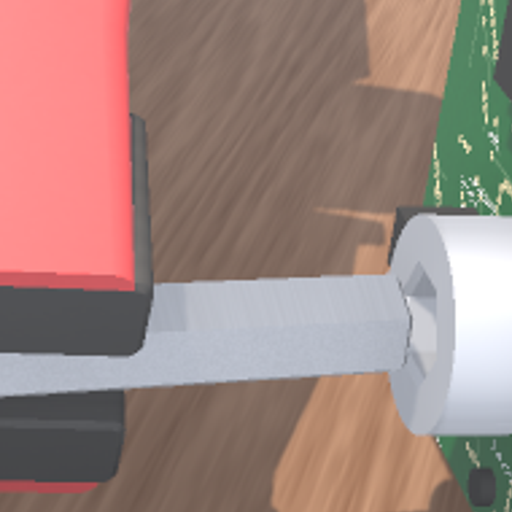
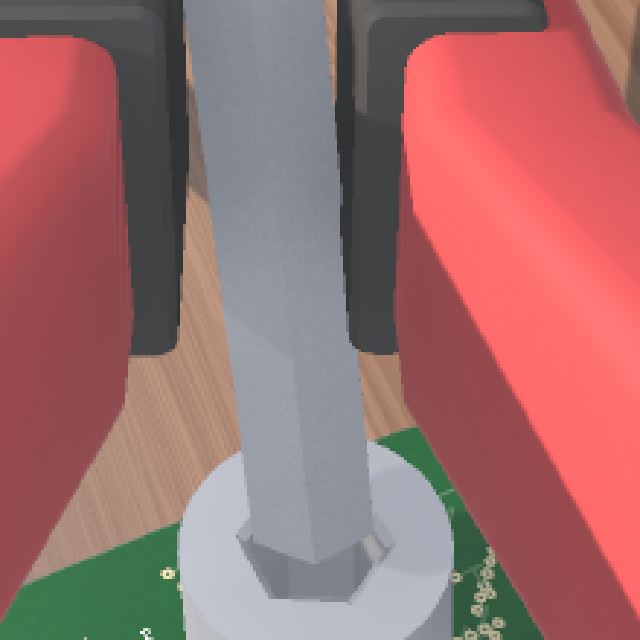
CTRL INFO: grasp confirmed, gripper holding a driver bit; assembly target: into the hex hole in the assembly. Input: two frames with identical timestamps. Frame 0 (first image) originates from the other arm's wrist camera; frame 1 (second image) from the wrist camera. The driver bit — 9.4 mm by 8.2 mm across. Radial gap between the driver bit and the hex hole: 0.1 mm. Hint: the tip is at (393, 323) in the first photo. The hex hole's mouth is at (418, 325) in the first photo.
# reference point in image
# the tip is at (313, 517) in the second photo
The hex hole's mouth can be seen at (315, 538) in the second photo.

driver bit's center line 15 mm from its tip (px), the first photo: (229, 332)
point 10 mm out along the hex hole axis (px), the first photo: (306, 324)
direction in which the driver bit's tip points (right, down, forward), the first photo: [0.93, -0.04, 0.38]
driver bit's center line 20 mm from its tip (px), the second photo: (285, 271)
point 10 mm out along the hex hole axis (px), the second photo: (311, 433)
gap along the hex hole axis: 2.2 mm
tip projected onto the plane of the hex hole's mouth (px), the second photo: (314, 540)
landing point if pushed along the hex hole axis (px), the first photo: (418, 323)

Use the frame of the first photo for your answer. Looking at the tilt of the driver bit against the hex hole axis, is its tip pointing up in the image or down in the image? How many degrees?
3° up

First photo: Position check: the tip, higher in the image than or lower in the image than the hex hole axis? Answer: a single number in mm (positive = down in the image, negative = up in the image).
-0.1

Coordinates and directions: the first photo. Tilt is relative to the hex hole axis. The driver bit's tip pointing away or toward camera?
away

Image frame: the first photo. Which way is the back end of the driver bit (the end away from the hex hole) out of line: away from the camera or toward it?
Toward it
